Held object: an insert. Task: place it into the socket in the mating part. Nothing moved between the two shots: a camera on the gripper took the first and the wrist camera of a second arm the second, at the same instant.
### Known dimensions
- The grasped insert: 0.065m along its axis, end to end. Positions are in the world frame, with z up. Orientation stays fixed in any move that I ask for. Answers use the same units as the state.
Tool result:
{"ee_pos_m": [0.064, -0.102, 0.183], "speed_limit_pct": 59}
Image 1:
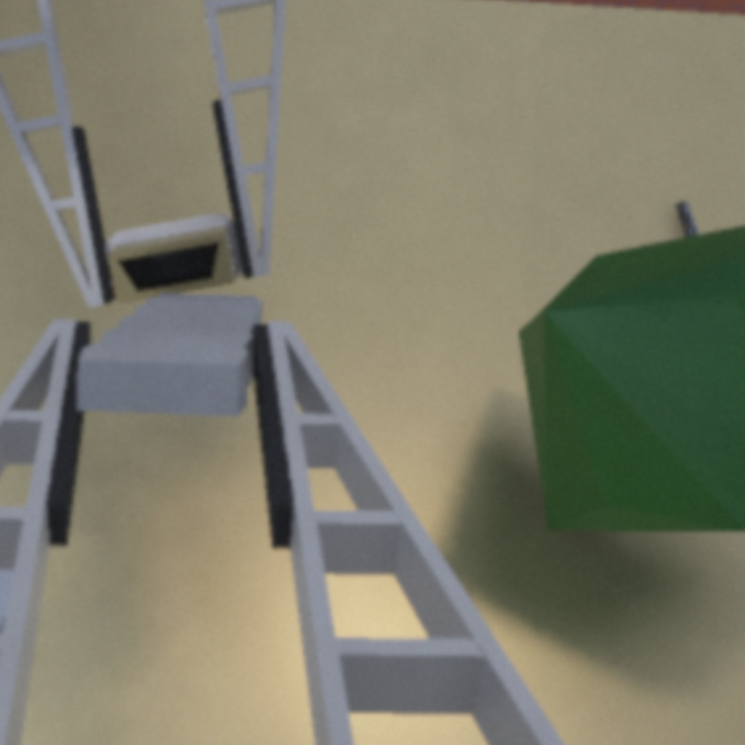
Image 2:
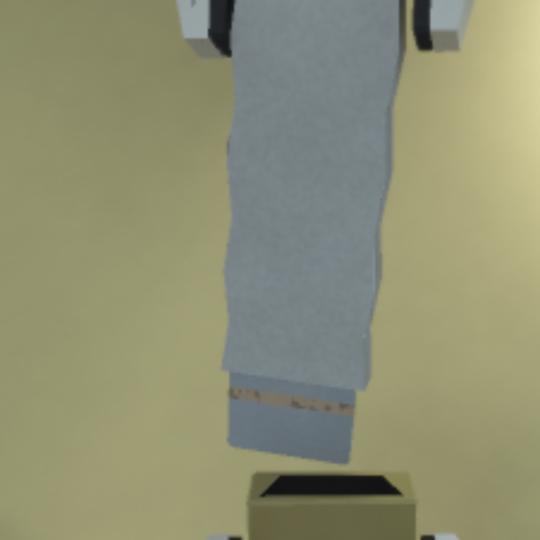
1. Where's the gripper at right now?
[0.064, -0.102, 0.183]
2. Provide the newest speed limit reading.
59%
